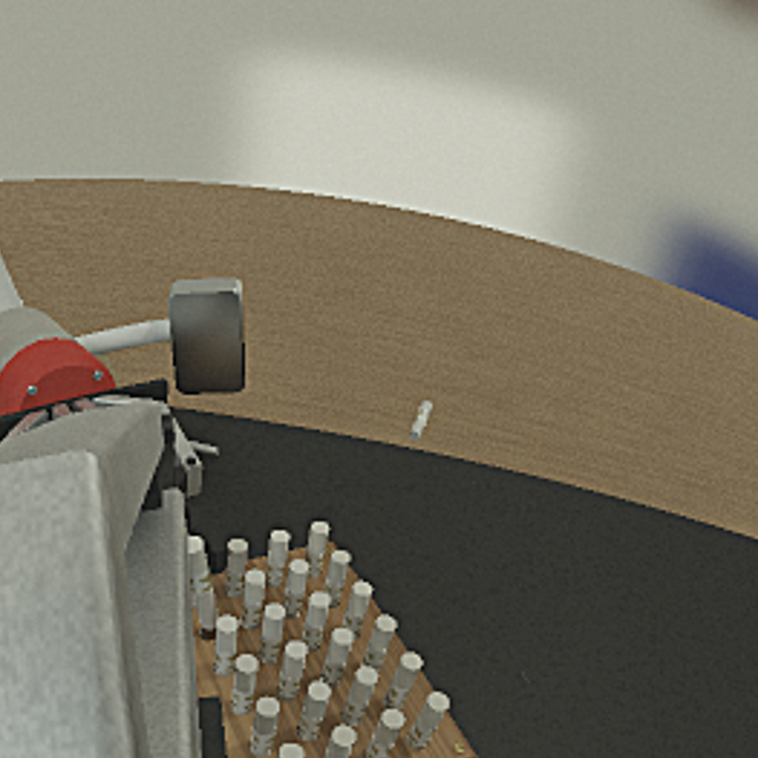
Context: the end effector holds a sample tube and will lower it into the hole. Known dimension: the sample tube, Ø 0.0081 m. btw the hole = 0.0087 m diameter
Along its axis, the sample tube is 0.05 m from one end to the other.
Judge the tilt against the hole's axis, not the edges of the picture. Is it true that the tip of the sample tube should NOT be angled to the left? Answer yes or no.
no
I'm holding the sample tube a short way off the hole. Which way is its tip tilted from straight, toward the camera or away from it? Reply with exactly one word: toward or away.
away
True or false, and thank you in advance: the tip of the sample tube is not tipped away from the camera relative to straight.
False
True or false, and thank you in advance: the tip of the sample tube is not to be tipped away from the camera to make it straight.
True
